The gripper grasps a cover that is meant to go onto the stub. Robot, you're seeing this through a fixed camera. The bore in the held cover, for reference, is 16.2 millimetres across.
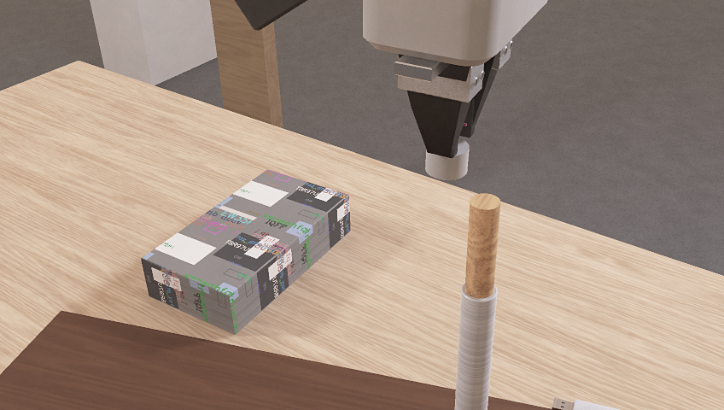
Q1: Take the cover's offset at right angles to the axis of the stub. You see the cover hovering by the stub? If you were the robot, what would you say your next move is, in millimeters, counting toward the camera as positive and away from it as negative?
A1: +17.9 mm
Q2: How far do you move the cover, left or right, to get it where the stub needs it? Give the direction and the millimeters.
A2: 20.0 mm right
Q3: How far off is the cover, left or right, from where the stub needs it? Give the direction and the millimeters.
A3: 20.0 mm left
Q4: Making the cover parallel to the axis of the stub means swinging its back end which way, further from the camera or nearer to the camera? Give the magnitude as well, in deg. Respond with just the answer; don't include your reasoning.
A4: 0°
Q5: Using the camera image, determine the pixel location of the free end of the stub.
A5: (485, 201)
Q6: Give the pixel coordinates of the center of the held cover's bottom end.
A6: (446, 169)
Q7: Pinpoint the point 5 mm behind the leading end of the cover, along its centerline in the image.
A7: (446, 161)
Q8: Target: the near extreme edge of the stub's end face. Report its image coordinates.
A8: (485, 209)
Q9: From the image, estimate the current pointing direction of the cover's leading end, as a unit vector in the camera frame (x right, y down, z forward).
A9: [0.00, 0.84, 0.54]
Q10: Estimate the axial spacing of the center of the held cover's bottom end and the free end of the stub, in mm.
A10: 6.3
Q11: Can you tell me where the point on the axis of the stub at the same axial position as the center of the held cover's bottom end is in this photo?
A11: (486, 190)
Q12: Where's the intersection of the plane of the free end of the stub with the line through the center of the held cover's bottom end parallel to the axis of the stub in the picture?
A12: (445, 180)
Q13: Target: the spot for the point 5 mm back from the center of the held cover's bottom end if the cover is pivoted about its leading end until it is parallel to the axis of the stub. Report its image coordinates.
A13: (446, 161)
